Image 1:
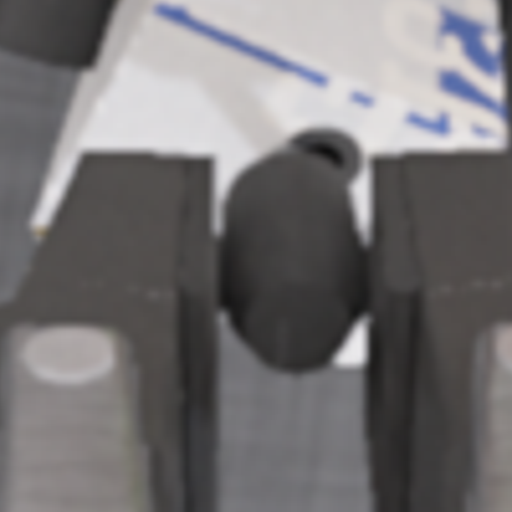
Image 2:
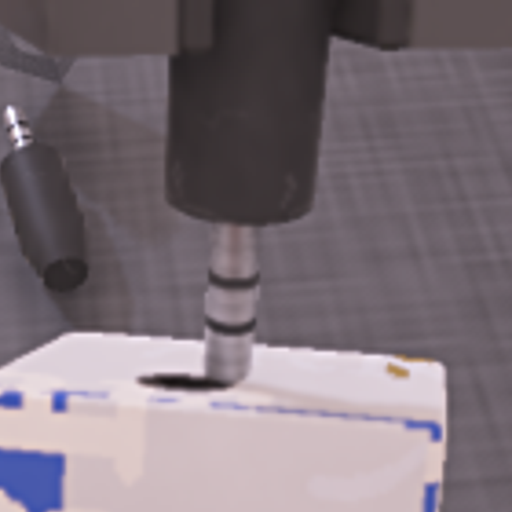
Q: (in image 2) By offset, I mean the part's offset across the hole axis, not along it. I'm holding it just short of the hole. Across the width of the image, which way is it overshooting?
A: To the right.
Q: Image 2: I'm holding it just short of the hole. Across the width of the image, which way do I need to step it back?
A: To the left.
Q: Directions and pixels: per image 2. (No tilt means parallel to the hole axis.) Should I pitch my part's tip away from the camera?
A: No.
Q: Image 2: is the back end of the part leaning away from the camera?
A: no
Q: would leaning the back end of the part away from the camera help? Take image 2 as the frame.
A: yes
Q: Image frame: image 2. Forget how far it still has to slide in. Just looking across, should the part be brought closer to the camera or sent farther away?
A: closer
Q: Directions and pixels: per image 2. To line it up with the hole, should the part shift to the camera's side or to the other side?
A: the camera's side
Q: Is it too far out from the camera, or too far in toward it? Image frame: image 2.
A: Too far out from the camera, 1 mm.
